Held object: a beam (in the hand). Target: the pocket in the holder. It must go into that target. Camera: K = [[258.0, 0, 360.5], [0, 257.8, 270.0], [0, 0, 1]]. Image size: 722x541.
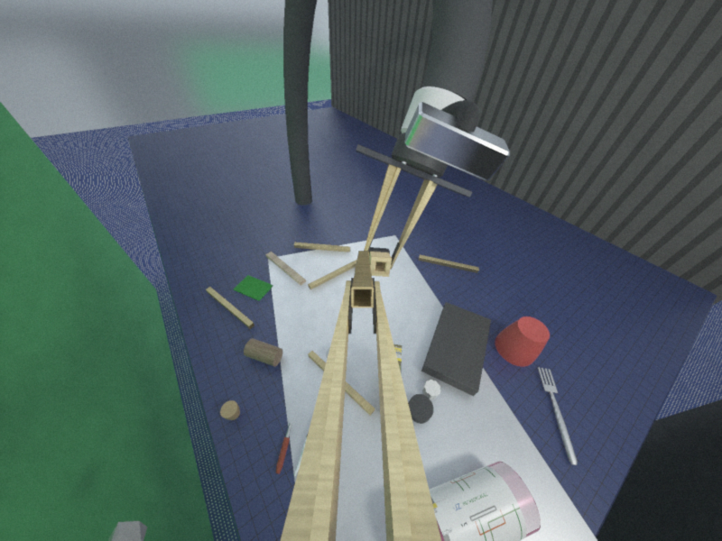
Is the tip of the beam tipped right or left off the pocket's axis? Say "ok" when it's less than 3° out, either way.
ok
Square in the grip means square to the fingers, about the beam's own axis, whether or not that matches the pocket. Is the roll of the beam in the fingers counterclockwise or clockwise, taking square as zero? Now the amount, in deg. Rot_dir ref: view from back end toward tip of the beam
Hard to tell from this view: somewhere between 22° clockwise and 6° counterclockwise. I'd look again from closer, or from another side.
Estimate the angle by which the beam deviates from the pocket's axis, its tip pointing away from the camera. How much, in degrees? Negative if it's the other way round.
9
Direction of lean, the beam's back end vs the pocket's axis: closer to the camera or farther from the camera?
Closer
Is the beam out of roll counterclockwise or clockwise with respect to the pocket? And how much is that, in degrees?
Can't tell exactly from this view: somewhere between 19° clockwise and 9° counterclockwise. A closer look or another angle would help.
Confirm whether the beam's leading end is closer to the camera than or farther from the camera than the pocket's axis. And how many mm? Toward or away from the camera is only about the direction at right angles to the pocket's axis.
Closer, 26.8 mm
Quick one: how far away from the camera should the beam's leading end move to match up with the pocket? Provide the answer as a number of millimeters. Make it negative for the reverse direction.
26.8
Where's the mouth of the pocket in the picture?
[380, 267]
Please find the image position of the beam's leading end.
[363, 255]
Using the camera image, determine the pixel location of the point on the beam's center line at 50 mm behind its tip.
[363, 265]
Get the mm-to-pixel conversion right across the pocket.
0.9
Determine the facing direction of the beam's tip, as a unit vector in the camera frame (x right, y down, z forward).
[0.01, -0.20, 0.98]
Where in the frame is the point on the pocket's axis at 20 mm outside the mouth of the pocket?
[382, 273]
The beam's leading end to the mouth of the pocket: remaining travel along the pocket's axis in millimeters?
Hard to tell at this size: about 13 to 43 mm. A closer look would help.
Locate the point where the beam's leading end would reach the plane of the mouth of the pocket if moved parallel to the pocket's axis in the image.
[362, 247]
